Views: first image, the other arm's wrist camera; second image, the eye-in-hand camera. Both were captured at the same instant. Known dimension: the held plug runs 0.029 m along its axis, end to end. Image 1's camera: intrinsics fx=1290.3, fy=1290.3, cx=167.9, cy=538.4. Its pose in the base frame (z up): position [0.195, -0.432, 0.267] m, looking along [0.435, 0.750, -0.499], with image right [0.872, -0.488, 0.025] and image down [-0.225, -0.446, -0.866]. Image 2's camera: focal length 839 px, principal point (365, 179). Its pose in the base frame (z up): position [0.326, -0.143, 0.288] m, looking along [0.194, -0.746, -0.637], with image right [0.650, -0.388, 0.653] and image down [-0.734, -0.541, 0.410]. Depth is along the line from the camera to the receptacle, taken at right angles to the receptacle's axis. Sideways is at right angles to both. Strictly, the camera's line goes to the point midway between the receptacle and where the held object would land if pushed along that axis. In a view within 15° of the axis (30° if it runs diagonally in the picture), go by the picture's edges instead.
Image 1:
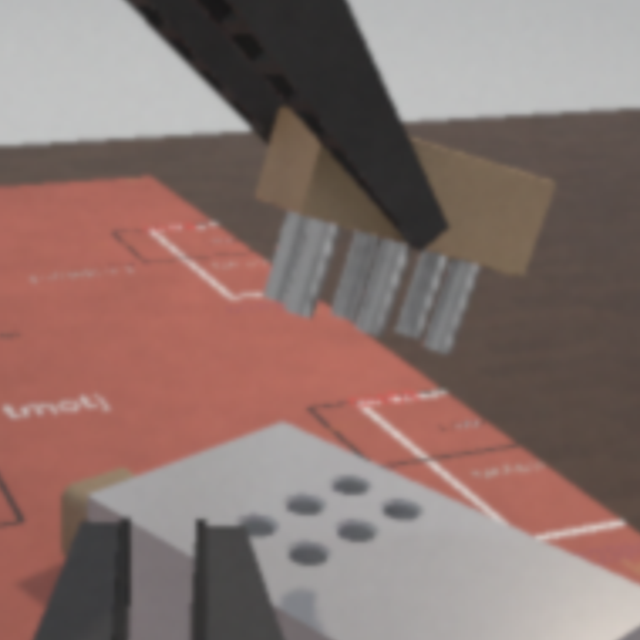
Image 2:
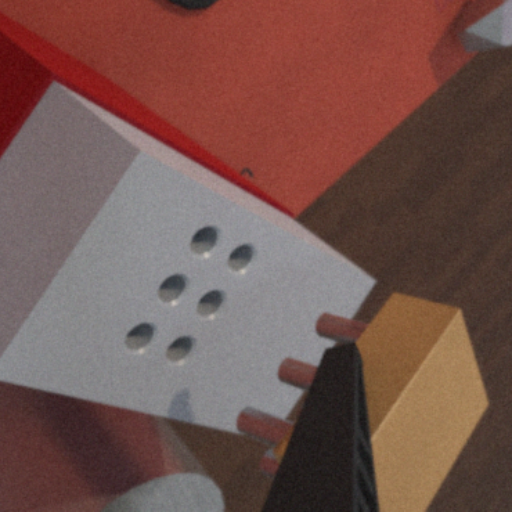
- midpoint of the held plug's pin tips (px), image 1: (356, 324)
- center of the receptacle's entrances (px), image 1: (329, 517)
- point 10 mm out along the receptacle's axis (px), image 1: (335, 465)
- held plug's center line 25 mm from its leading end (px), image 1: (406, 167)
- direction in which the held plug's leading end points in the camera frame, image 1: [-0.27, 0.92, 0.29]
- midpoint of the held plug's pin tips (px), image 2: (296, 391)
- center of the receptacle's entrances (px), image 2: (193, 298)
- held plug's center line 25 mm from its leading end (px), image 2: (407, 431)
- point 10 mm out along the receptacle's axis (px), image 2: (218, 322)
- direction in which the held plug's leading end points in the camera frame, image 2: [-0.80, -0.12, 0.59]
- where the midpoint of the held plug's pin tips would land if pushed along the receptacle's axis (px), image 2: (197, 297)
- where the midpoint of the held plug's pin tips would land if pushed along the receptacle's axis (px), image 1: (336, 518)
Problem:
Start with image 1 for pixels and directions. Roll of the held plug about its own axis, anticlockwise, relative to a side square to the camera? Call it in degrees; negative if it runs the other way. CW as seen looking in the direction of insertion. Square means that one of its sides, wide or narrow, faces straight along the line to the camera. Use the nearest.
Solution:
+21.9
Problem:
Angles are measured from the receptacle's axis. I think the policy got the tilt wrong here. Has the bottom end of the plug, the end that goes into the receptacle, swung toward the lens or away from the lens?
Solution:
toward
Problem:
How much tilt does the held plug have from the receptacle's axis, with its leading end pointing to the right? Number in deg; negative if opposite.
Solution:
-12.0
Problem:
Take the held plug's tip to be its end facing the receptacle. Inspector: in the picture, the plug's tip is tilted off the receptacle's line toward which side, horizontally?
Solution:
Left
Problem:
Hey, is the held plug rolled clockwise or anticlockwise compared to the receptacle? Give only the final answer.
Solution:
clockwise
